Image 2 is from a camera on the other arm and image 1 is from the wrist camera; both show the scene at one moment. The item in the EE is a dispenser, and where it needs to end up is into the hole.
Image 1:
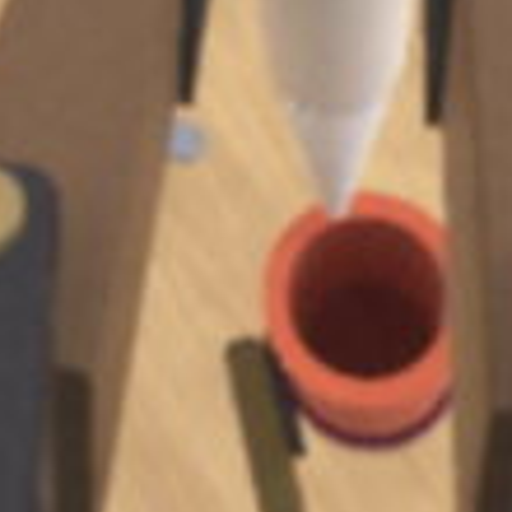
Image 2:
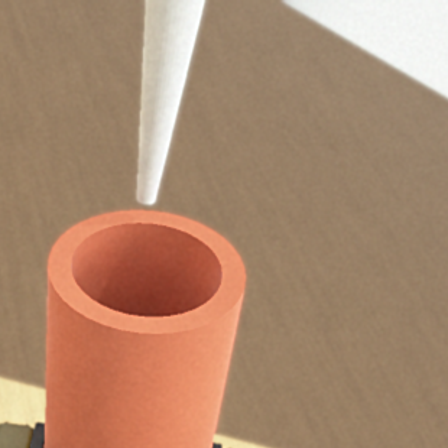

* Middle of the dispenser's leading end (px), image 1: (335, 208)
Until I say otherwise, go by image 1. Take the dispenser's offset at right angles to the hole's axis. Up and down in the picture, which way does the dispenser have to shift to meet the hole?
Down
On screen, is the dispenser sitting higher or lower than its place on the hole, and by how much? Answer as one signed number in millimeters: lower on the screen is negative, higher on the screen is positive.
+8 mm
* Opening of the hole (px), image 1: (366, 296)
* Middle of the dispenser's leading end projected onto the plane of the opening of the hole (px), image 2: (143, 219)
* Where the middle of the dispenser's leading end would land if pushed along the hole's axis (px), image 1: (335, 213)
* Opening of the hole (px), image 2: (146, 267)
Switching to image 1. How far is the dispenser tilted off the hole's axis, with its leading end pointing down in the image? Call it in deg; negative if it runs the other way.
+3
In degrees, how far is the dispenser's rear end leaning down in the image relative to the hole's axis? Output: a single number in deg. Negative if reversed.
-3
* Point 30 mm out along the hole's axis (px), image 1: (363, 254)
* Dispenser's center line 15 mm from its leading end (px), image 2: (163, 74)
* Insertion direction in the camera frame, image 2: [-0.02, 0.73, 0.68]
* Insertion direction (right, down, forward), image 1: [0.10, 0.37, 0.92]
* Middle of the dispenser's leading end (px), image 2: (145, 199)
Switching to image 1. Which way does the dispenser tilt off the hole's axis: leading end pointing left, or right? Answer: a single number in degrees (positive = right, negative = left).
-1
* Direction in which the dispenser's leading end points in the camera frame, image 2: [-0.06, 0.76, 0.65]
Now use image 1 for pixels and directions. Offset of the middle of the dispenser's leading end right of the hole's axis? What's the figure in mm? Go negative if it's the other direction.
-3
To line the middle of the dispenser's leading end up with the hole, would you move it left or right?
Right
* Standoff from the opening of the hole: 3 mm
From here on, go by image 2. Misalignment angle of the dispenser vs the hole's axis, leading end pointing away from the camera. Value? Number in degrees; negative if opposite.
-3
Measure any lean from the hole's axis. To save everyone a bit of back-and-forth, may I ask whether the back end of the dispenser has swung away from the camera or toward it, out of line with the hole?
Away
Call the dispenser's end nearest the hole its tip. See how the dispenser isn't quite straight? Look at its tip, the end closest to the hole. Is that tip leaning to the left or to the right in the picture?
Left
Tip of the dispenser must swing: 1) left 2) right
2
